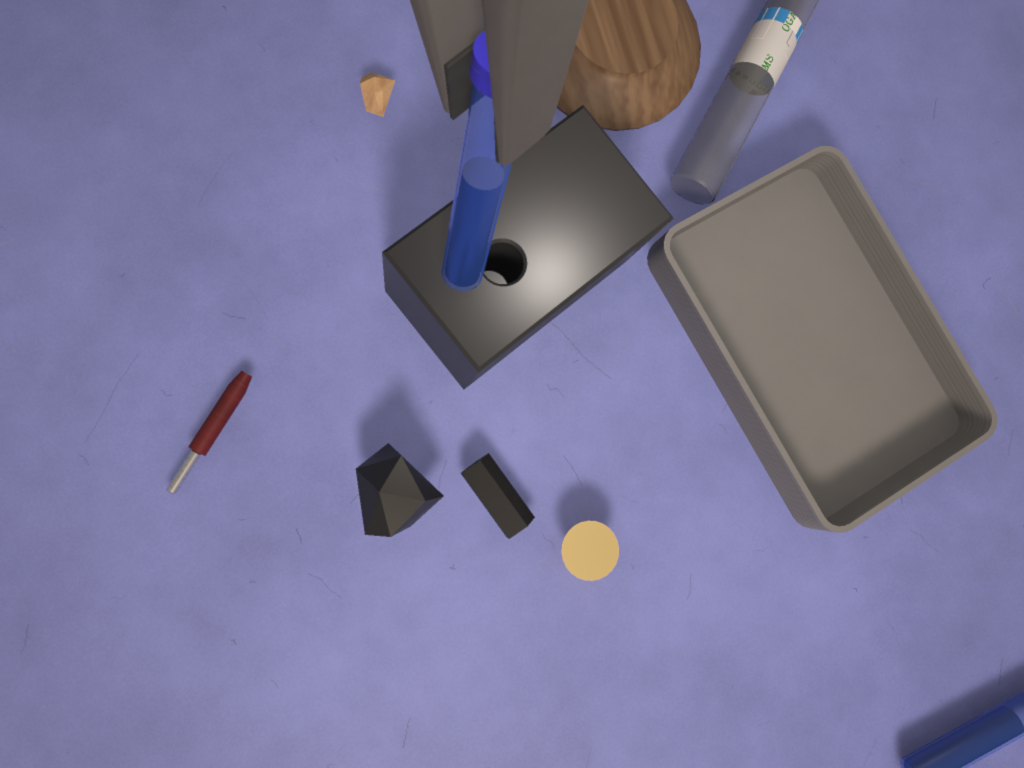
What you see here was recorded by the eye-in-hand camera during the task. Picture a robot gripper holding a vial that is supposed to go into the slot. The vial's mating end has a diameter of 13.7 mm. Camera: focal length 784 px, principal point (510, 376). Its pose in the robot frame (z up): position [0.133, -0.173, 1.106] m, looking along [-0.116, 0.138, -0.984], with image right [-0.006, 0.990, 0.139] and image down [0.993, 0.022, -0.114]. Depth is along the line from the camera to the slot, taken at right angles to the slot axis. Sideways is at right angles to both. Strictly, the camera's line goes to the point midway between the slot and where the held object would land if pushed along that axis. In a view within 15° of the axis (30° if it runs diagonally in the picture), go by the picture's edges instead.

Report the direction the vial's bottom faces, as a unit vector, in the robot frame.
[0.33, -0.04, -0.94]
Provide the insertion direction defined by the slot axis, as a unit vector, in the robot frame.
[0.00, 0.00, -1.00]
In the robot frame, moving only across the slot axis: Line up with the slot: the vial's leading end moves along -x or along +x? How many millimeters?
-x, 5.8 mm
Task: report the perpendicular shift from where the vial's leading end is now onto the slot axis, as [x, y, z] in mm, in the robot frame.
[-5.8, 14.2, 0.0]
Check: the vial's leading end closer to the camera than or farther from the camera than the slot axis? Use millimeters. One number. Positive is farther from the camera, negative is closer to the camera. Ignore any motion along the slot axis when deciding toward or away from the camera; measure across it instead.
-10.6
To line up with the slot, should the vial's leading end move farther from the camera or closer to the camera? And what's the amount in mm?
farther, 10.6 mm
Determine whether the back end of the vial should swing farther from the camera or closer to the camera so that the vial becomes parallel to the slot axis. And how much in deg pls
closer, 19°
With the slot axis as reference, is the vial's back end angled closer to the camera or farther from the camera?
farther
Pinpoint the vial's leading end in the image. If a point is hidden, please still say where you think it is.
(461, 274)
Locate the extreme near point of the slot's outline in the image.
(494, 281)
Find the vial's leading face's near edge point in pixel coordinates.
(455, 289)
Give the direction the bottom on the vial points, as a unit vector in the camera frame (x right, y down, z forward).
[-0.17, 0.43, 0.88]
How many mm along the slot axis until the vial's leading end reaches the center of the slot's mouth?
3.4 mm
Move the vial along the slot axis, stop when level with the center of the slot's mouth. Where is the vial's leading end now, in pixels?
(460, 277)
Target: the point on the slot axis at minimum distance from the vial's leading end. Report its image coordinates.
(504, 259)
